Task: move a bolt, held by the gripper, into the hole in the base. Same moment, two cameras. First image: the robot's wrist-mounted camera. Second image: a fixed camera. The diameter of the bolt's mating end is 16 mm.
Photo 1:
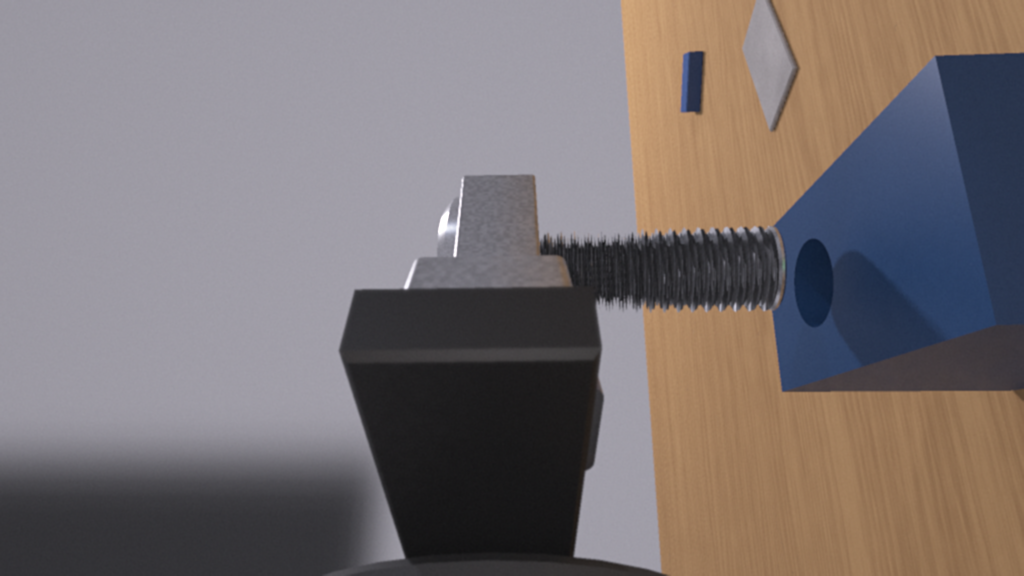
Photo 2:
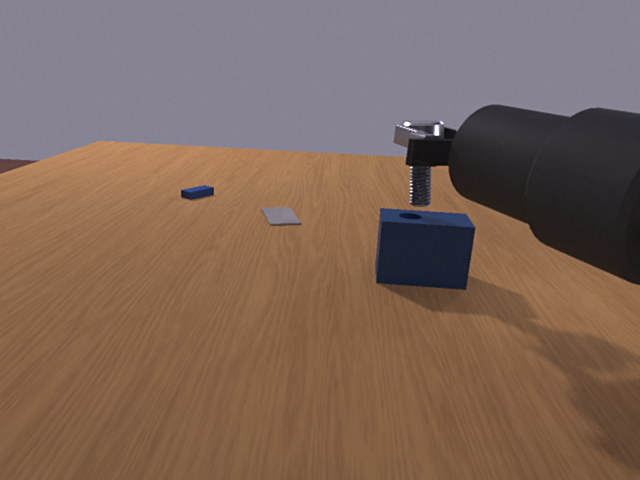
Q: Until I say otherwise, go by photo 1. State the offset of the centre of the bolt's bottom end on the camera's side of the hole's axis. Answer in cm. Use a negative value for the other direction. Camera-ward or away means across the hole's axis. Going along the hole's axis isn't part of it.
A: 0.6
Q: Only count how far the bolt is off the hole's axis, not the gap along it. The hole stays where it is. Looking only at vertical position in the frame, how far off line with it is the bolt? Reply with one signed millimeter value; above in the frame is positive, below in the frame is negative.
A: +3 mm
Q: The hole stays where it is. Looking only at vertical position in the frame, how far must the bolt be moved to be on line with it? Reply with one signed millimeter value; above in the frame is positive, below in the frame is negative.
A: -3 mm
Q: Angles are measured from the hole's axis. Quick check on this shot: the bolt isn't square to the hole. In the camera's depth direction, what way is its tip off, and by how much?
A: Toward the camera, 5°
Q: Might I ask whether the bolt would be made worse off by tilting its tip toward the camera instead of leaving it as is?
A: Yes
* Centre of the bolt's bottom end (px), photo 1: (774, 268)
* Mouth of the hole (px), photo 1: (812, 282)
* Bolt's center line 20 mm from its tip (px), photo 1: (662, 270)
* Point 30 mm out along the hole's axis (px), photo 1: (653, 285)
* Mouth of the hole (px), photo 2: (410, 216)
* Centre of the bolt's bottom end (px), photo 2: (420, 204)
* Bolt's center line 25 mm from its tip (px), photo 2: (420, 170)
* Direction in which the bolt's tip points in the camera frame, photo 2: [0.03, 0.95, 0.30]
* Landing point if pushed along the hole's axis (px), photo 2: (418, 216)
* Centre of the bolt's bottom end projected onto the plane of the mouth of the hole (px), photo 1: (826, 267)
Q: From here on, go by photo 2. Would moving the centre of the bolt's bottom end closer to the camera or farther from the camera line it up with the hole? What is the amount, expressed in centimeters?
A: 0.2 cm closer
